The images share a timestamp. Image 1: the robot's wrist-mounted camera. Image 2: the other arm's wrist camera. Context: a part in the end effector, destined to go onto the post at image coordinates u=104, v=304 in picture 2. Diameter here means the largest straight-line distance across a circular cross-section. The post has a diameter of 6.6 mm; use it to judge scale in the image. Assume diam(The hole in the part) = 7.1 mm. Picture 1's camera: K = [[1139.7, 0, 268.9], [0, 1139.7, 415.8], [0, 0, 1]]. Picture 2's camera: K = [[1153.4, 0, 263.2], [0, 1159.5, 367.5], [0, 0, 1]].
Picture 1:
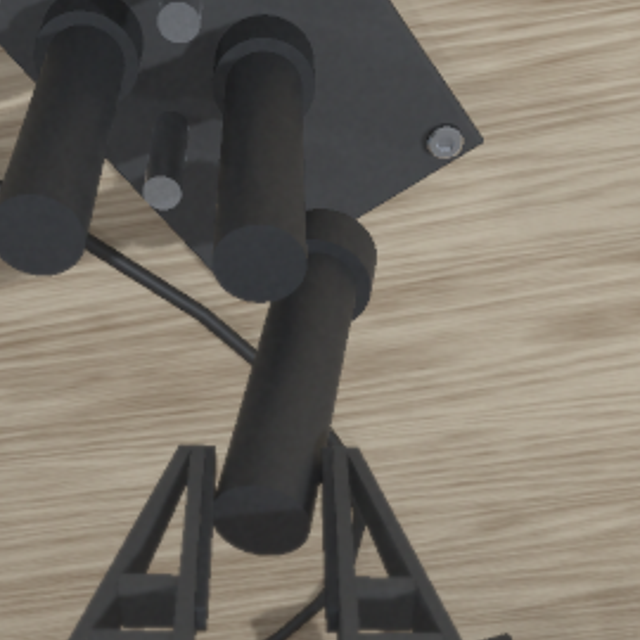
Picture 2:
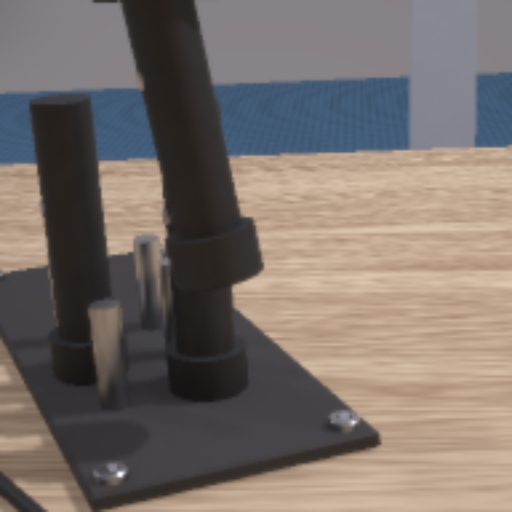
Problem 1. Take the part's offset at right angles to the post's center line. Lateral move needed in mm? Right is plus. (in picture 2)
-23.8 mm
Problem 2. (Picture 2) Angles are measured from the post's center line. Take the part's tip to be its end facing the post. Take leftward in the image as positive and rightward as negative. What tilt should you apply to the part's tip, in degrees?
8°
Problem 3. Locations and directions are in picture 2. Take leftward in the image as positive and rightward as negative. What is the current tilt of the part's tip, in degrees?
-8°
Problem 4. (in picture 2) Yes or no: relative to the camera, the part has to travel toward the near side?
No
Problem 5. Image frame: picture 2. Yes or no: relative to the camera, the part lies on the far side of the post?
No
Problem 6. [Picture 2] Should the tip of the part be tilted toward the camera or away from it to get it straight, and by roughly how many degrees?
Away from the camera, 4°
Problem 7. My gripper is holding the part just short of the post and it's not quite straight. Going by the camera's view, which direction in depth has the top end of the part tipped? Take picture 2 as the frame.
Away from the camera
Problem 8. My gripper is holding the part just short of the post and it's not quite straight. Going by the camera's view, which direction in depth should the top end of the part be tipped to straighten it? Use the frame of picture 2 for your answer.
Toward the camera
